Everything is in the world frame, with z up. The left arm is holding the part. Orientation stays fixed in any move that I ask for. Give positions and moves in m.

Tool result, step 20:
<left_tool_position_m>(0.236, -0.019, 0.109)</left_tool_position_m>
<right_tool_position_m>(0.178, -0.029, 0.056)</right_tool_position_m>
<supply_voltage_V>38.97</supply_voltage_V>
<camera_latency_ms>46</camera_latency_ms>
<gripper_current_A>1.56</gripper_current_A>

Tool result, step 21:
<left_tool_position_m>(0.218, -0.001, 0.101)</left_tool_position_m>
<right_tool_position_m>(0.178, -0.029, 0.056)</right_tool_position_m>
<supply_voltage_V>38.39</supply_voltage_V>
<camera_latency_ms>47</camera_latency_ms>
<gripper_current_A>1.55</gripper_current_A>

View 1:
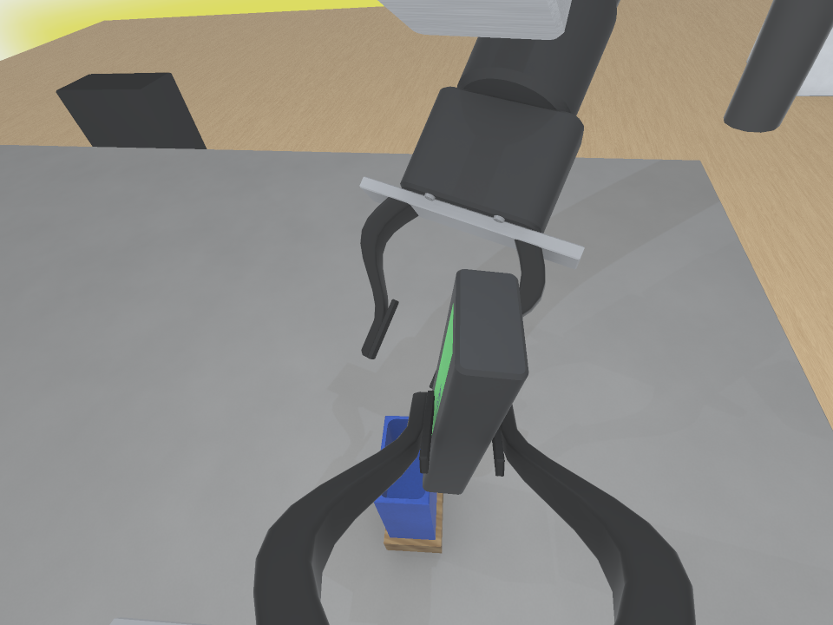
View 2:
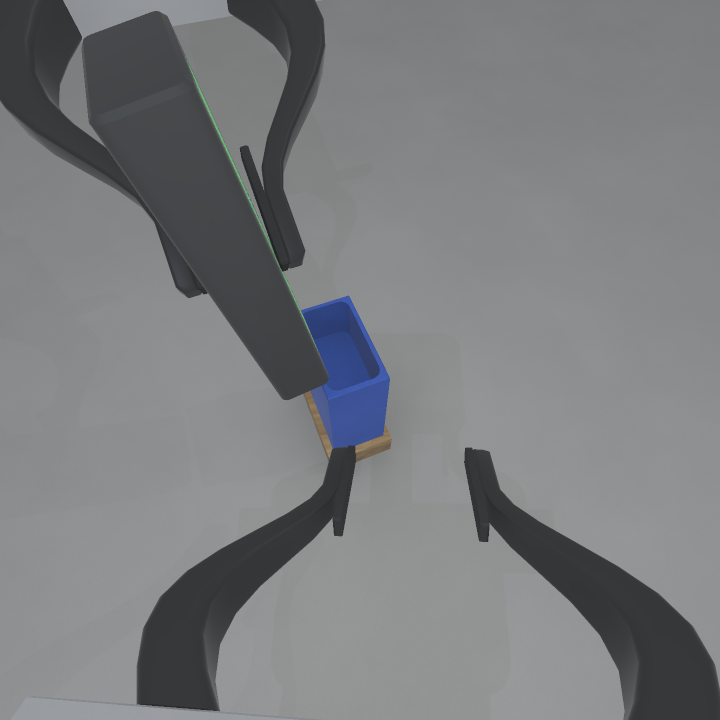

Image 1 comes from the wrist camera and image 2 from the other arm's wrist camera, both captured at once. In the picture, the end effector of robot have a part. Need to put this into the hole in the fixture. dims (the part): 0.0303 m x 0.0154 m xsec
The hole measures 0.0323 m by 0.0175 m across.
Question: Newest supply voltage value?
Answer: 38.39 V
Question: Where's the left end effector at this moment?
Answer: (0.218, -0.001, 0.101)
